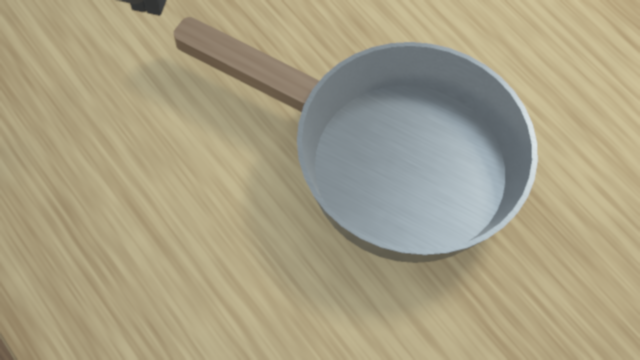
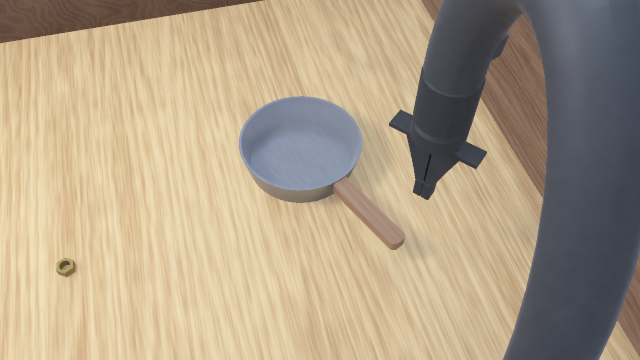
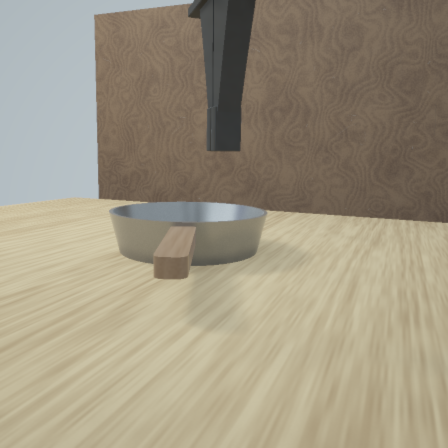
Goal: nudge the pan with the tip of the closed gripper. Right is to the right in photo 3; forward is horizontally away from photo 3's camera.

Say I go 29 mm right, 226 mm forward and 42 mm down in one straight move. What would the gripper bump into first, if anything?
Nothing
